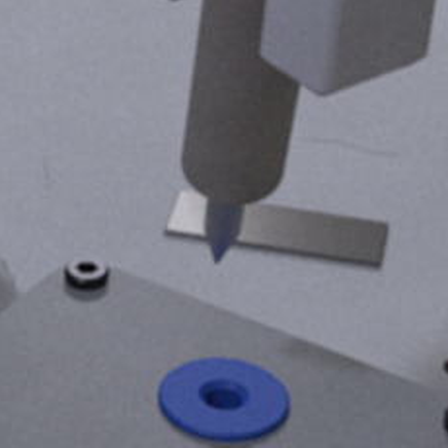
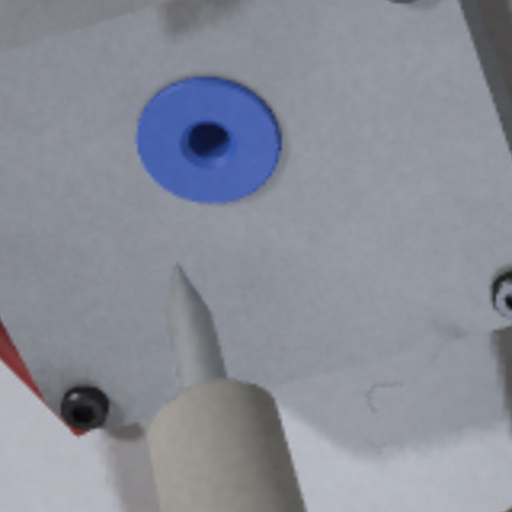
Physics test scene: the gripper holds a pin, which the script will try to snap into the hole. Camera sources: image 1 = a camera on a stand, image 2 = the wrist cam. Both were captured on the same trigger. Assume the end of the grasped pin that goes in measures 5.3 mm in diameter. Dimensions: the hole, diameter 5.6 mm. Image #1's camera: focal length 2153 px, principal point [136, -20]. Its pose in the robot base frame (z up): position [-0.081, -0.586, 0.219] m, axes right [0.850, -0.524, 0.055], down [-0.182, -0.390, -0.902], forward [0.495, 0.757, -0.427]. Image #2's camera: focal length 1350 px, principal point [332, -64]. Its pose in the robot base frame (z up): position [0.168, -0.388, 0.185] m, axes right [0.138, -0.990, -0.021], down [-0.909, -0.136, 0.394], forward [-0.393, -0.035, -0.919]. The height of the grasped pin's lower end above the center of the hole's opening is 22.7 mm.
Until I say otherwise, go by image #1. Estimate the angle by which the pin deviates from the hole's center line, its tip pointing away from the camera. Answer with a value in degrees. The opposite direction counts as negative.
21
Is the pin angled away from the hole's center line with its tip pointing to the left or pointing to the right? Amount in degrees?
Left, 3°
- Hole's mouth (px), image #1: [224, 394]
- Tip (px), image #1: [216, 261]
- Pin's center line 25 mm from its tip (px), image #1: [235, 147]
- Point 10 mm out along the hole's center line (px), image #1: [229, 336]
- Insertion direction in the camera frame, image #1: [-0.06, 0.90, 0.43]
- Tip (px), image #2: [176, 266]
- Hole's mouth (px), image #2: [208, 144]
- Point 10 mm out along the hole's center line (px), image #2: [199, 188]
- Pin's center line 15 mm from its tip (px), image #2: [201, 372]
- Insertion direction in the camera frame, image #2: [0.02, -0.39, 0.92]
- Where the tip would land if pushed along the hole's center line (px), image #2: [198, 159]
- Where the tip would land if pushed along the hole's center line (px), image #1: [205, 395]
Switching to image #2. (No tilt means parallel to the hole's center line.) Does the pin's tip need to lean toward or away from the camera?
It needs to lean away from the camera.
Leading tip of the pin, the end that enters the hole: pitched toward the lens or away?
Toward the lens
